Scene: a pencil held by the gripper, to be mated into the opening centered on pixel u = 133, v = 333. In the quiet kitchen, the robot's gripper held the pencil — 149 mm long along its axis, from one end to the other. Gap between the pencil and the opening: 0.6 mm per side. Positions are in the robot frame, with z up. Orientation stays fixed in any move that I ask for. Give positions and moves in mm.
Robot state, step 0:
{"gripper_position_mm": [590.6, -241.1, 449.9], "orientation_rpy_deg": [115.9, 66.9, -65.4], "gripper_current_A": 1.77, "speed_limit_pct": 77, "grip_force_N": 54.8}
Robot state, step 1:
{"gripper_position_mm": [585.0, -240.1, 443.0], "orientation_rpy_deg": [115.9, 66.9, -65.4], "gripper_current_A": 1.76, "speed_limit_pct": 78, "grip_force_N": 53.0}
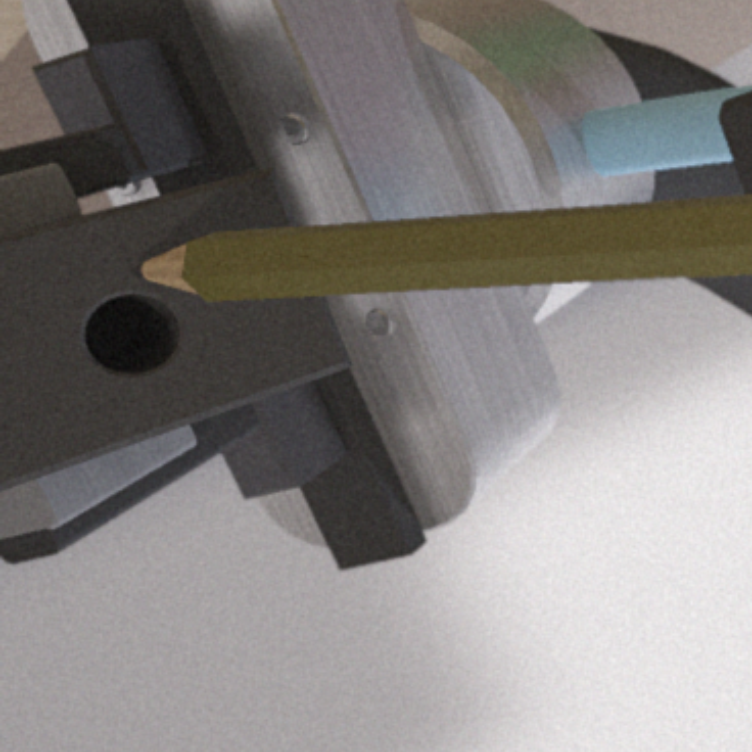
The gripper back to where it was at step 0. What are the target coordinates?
[590.6, -241.1, 449.9]
